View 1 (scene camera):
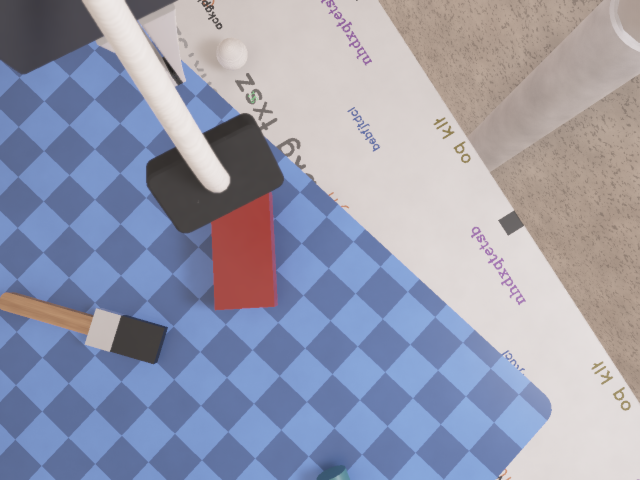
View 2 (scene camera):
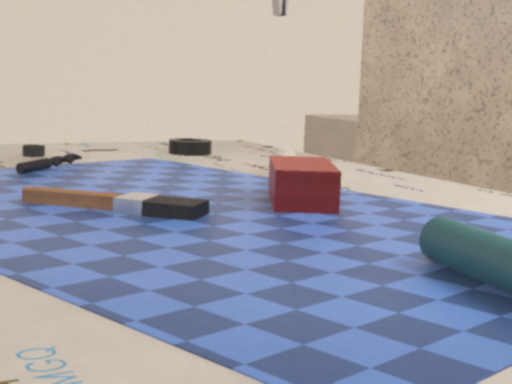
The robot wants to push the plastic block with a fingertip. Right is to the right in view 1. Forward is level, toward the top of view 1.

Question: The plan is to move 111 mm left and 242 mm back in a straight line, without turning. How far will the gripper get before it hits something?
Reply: All the way
